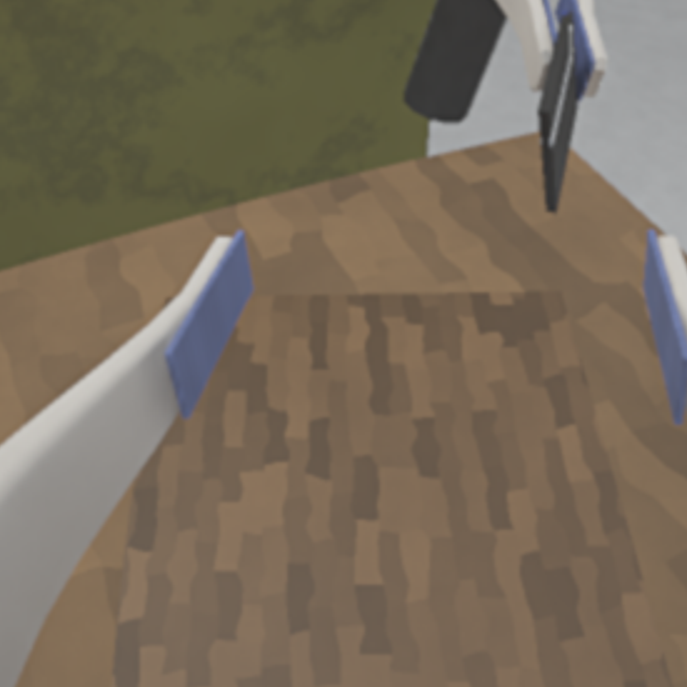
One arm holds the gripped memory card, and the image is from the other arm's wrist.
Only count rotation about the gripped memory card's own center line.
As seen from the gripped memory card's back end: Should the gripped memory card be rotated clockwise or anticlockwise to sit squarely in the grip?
anticlockwise

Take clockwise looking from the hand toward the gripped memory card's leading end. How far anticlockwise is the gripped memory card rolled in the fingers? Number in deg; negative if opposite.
-18

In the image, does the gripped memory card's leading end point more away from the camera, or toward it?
toward
